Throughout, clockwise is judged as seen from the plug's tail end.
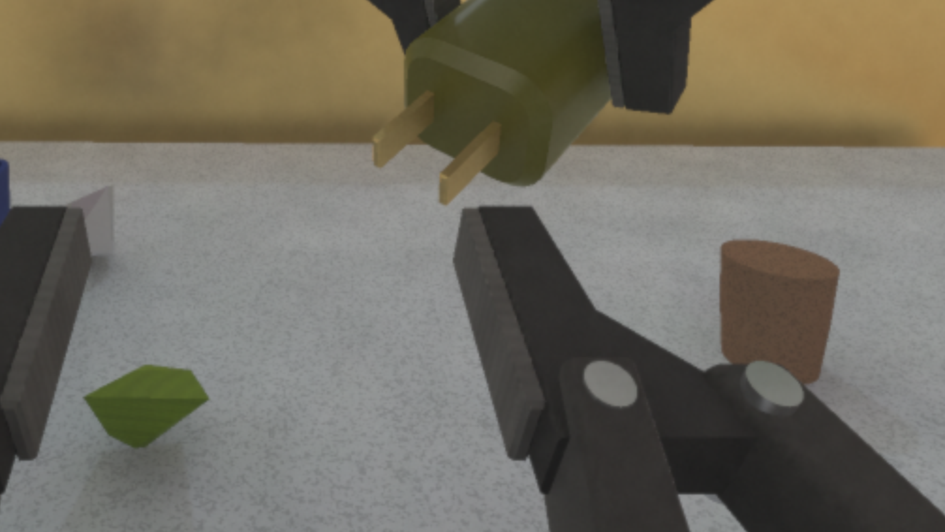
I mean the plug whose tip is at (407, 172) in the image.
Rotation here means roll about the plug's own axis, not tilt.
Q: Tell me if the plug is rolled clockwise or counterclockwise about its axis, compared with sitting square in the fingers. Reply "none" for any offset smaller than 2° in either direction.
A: counterclockwise
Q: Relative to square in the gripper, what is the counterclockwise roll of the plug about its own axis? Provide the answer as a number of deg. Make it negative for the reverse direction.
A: 17
